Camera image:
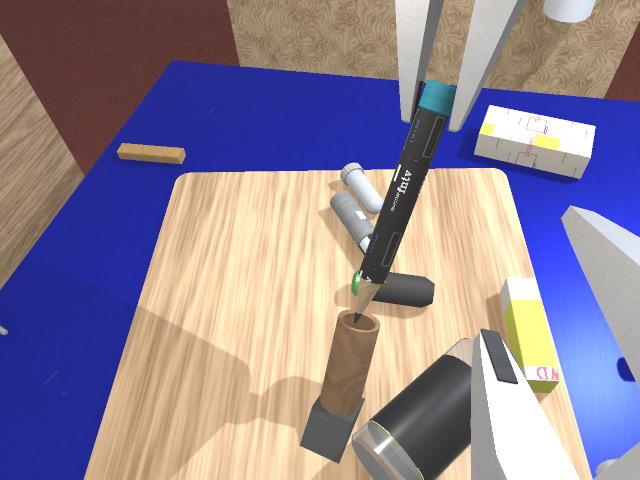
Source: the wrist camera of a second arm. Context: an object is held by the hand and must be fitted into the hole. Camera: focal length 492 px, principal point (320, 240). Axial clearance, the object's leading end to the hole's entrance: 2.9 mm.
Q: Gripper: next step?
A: Swing the object's rear end 6 degrees left, pivoting on its leading end. Shift the object 2.0 mm right and 9.1 mm away from the camera. Then slide it straight in.
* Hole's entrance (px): (359, 320)
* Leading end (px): (354, 322)
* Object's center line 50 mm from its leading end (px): (385, 240)
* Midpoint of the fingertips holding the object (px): (430, 126)
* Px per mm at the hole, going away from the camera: 0.9
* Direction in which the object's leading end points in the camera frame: [-0.28, 0.89, 0.36]
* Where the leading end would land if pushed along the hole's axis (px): (353, 327)
